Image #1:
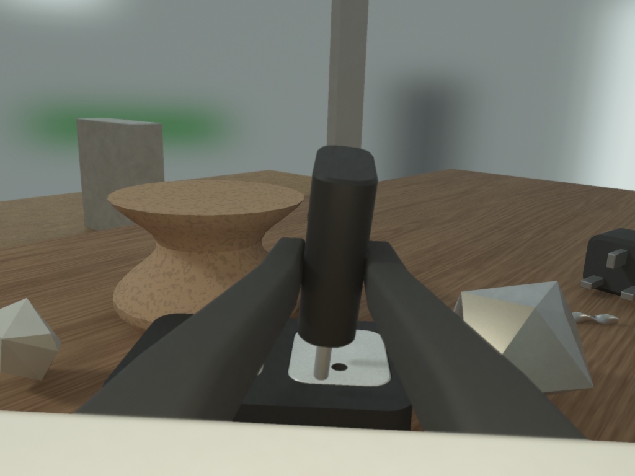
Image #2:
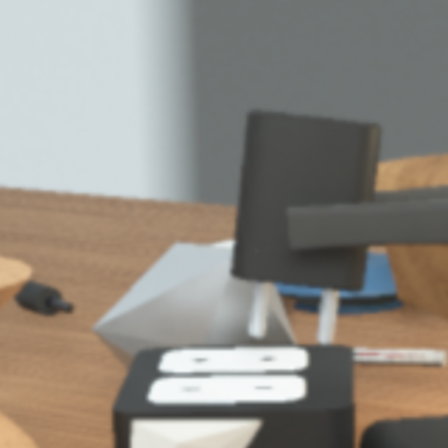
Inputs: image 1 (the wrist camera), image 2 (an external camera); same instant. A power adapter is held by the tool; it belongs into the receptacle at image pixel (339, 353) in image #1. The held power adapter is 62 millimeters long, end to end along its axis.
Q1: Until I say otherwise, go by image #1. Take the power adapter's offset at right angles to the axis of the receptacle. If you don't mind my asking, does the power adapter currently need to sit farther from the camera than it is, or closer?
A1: farther
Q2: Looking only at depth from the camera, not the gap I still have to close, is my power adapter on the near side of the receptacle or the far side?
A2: It's on the near side.
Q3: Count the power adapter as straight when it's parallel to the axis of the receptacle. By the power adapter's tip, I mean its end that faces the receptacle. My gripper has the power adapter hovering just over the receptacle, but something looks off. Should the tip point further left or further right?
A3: Further right.
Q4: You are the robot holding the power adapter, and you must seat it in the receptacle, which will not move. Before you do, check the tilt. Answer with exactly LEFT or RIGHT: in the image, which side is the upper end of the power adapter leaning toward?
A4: RIGHT
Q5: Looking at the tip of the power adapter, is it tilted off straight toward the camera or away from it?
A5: Away
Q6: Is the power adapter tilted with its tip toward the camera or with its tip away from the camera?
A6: It's tilted 7° with its tip away from the camera.
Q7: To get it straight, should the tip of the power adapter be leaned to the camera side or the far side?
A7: Lean it 7° to the camera side.
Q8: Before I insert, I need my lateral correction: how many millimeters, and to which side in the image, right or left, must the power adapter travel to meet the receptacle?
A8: 5.5 mm, right
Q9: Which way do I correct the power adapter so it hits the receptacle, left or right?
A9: right
